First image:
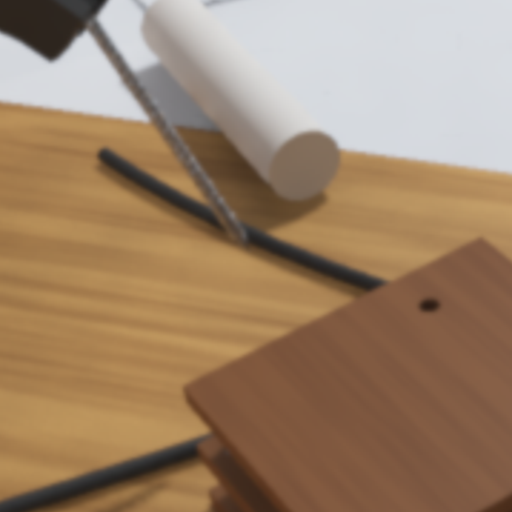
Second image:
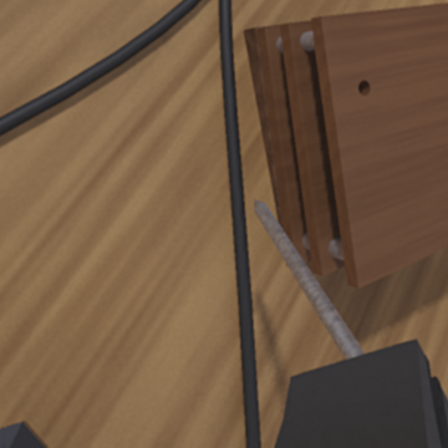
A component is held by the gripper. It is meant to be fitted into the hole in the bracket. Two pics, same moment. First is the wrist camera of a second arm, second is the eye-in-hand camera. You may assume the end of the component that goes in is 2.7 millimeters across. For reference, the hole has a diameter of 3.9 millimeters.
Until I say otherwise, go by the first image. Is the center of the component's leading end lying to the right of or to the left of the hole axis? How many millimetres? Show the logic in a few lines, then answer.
Tip at (248, 250), hole at (429, 305)
Gap along the axis ≈ 1.2 mm
Pushed straight in, it lands at (249, 254)
Its miss has a component of 168.8 px to the left
Scale that way ≈ 5.34 px/mm
Offset = 168.8 / 5.34 = 31.6 mm
Final answer: 31.6 mm left

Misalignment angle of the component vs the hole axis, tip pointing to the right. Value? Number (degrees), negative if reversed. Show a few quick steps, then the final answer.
Tip at (248, 250)
50 mm back along its center line: (106, 44)
If it were straight, that would be at (203, 26)
The difference has a component of 101.9 px to the left
At about 5.72 px/mm, that's 101.9 / 5.72 = 17.8 mm
Its rear end leans asin(17.8 / 50) = 21° that way, so its tip points to the right
Final answer: +21

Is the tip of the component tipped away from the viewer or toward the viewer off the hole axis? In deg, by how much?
7° toward

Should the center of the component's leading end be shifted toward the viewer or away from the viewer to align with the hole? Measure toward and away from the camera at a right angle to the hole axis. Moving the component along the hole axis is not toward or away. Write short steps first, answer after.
The first image: tip at (248, 250), hole at (429, 305)
The second image: tip at (254, 199), hole at (364, 88)
Let g be the gap along the axis, d the offset away from the first image's camera, and s the offset to the right in the first image
s ≈ -31.6 mm
In the first image it looks 14.8 mm out along the axis: 0.77 g + 0.64 d + 0.04 s = 14.8
In the second image it looks -24.3 mm out along the axis: 0.64 g - 0.73 d + 0.24 s = -24.3
Solving: g = 1.1 mm, d = 23.8 mm
Final answer: toward
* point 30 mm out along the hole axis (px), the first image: (412, 173)
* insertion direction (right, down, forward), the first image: [0.09, 0.79, 0.61]
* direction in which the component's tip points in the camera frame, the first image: [0.45, 0.74, 0.51]
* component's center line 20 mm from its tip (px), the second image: (286, 248)
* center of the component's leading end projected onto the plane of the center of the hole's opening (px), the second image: (252, 199)
